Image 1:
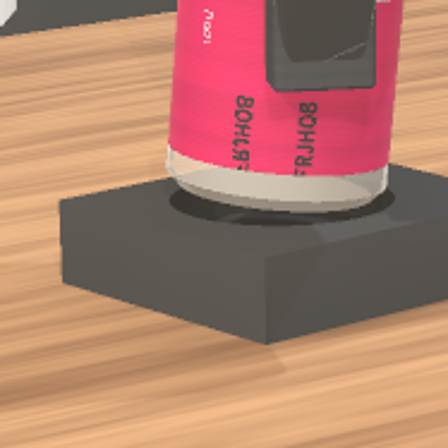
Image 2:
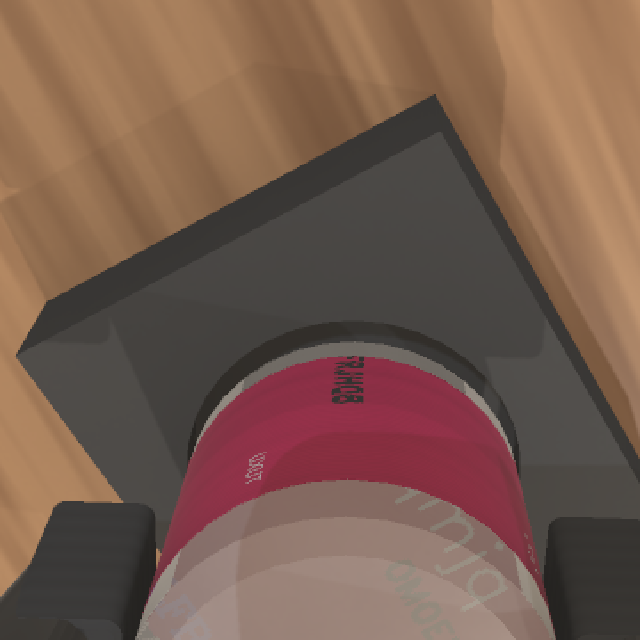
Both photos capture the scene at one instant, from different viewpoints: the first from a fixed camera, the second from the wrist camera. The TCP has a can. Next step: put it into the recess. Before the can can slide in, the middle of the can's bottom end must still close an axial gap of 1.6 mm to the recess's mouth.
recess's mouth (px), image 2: (353, 471)
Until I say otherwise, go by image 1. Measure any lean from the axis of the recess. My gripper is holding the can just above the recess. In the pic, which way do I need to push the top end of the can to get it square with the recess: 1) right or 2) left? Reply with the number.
2
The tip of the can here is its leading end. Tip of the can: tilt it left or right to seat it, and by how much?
Right by 5°
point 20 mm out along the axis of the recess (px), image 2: (349, 591)
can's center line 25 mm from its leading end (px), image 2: (348, 626)
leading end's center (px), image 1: (275, 188)
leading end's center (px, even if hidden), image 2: (353, 487)
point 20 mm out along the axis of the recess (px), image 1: (280, 68)
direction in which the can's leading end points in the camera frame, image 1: [-0.08, 0.92, 0.39]
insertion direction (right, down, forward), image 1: [0.01, 0.91, 0.41]
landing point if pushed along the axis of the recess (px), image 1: (275, 198)
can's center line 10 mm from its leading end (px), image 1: (280, 124)
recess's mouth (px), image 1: (282, 198)
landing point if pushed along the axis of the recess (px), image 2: (353, 479)
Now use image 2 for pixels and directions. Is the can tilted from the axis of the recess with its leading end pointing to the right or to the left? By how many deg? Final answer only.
0 deg
